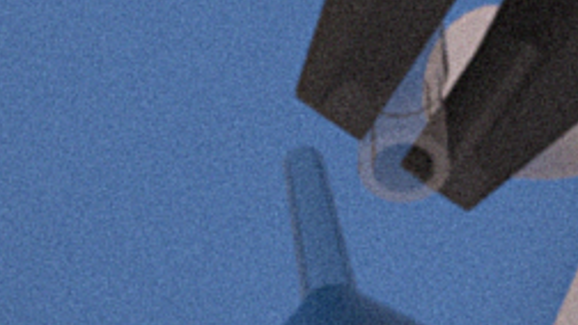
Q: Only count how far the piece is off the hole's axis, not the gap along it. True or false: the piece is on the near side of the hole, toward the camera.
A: True
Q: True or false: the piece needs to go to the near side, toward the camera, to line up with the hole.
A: False
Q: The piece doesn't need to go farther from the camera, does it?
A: Yes, it does.
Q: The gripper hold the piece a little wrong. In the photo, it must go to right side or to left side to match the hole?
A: Right side
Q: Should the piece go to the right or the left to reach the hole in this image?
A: The right
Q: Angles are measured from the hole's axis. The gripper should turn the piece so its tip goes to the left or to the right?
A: So the tip goes to the right.
